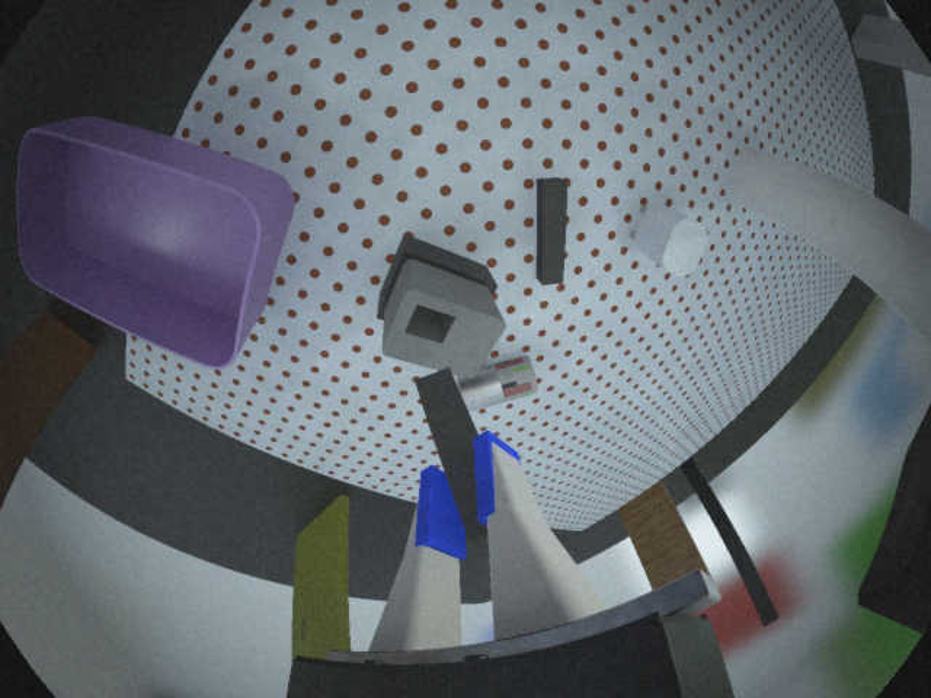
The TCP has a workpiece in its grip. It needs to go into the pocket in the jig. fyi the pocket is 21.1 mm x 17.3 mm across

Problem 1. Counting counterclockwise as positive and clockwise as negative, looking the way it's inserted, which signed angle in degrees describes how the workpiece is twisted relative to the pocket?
39°
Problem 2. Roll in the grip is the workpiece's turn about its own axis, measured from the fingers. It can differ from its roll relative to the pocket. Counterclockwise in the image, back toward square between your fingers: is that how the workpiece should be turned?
Yes
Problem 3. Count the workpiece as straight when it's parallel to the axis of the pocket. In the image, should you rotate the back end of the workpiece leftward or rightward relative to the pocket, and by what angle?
Leftward, 9°
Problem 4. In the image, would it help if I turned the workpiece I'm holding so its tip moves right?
Yes
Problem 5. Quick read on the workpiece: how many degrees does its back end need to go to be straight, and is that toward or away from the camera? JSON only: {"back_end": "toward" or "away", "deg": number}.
{"back_end": "toward", "deg": 5}
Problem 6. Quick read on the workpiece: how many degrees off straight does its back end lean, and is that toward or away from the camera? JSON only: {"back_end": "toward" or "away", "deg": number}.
{"back_end": "away", "deg": 5}
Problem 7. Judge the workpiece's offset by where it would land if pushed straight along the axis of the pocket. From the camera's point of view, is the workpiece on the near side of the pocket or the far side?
The far side.
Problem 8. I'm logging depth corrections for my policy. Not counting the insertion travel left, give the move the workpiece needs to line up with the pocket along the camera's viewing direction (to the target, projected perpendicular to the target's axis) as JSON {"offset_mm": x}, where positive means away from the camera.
{"offset_mm": -13.0}
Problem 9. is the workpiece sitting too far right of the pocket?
no
